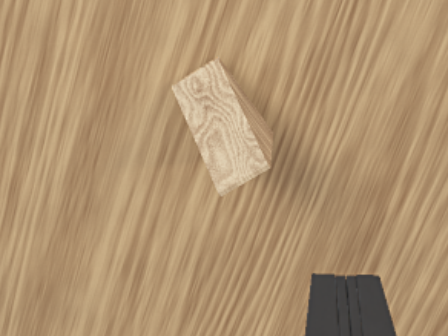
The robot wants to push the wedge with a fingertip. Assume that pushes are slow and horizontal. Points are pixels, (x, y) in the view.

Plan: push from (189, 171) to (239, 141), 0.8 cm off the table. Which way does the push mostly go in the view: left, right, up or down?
right

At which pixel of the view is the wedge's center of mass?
(229, 130)

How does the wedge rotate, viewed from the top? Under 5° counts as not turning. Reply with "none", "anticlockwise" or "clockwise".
anticlockwise
